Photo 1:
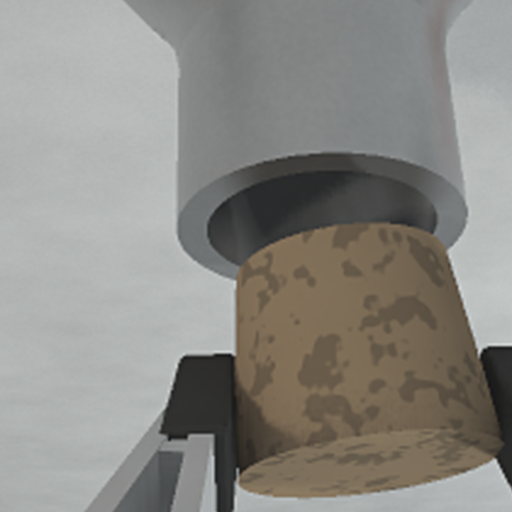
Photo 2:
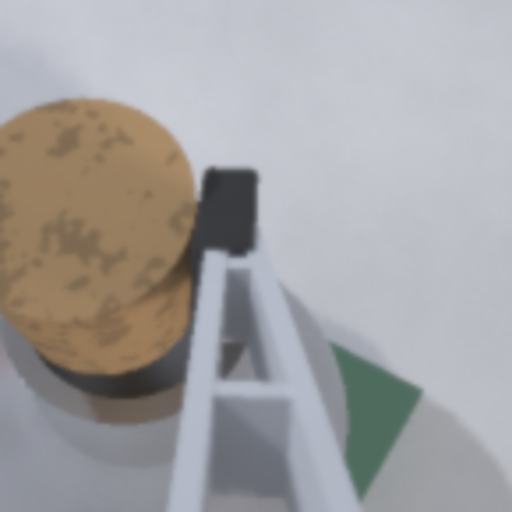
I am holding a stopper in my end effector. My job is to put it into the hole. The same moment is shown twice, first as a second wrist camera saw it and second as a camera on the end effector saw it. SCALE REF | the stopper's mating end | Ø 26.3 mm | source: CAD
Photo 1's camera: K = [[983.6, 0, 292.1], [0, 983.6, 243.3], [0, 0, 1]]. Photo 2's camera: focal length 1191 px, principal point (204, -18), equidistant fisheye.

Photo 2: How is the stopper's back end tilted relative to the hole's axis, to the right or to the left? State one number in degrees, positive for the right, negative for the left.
-3.5

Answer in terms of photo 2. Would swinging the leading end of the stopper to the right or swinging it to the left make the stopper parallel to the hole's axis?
left

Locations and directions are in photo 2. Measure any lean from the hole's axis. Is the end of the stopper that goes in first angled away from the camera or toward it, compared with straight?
toward

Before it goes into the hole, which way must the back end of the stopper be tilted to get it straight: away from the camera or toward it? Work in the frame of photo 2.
The back end must be tilted 2.8° toward the camera.
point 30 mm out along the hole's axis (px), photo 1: (338, 489)
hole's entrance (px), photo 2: (125, 301)
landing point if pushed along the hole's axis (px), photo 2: (110, 300)
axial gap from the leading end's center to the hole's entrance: 5.4 mm
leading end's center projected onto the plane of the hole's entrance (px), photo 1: (338, 229)
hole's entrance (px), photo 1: (322, 230)

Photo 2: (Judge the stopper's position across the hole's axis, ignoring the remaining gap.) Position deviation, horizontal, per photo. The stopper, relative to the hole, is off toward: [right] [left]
Left

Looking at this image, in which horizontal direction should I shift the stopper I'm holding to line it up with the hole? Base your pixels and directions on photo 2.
To the right.
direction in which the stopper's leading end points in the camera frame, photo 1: [-0.11, -0.90, 0.43]
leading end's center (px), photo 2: (106, 285)
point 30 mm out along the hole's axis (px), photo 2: (99, 201)
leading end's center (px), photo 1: (341, 271)
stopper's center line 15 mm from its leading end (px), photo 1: (360, 398)

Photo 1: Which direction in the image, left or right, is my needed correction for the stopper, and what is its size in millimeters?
Left, 1.9 mm

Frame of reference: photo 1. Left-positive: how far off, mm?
-1.9 mm
